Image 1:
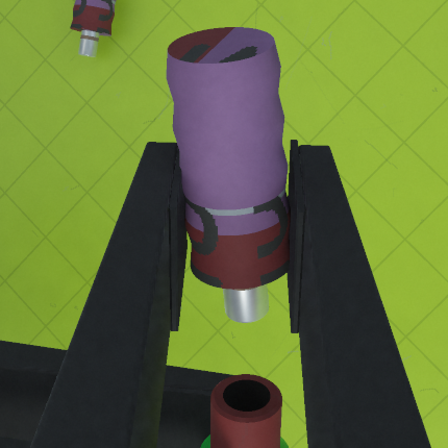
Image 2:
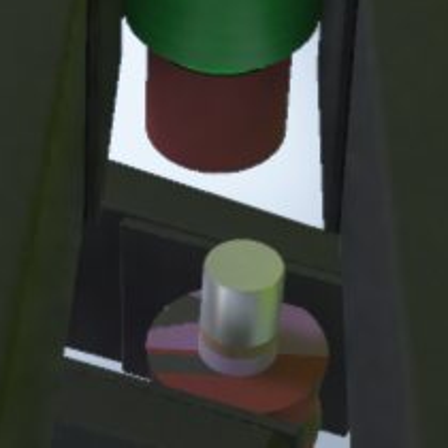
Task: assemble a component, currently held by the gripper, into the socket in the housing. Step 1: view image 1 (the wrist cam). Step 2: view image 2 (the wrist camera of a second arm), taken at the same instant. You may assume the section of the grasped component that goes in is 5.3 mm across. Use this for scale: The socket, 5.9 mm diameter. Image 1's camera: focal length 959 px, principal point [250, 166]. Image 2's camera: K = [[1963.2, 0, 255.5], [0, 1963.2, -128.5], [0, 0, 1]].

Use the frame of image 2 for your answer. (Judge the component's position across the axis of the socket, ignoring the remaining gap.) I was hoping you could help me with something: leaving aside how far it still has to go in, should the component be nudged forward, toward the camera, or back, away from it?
back
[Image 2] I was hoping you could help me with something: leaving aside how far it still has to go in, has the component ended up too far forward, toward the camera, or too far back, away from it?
forward
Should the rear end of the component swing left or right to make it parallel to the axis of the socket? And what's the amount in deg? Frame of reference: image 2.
1° right
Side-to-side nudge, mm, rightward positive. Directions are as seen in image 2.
-2.4 mm
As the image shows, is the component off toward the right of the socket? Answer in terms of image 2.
Yes
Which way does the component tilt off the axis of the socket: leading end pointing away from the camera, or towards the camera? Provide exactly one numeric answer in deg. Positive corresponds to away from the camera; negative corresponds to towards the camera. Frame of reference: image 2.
6
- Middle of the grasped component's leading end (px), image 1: [247, 310]
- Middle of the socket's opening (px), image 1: [246, 395]
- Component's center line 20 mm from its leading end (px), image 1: [232, 162]
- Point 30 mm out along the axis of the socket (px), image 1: [252, 181]
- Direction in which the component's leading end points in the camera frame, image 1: [0.08, 0.89, 0.44]
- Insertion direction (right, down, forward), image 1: [-0.02, 0.89, 0.46]
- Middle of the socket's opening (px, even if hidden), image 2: [215, 129]
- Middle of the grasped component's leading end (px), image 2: [244, 265]
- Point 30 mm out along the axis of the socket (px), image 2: [199, 441]
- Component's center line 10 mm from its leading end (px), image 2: [234, 379]
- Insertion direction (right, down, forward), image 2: [0.05, -0.82, -0.57]
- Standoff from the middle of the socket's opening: 11.0 mm
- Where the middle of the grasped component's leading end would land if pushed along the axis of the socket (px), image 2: [252, 141]
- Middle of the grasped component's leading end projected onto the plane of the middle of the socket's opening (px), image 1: [245, 381]
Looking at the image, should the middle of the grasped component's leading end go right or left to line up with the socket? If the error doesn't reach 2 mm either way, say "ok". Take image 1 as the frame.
ok
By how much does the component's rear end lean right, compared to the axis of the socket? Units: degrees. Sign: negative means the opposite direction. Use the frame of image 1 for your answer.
-6
